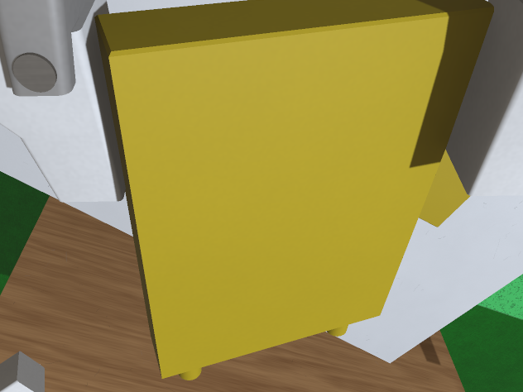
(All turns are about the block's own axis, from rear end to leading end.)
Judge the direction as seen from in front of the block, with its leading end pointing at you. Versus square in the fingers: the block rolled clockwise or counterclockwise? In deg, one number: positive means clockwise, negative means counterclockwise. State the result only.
19
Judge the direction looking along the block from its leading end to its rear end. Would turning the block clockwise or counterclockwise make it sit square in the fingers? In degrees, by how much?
Counterclockwise, 19°
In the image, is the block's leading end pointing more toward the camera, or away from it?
Away
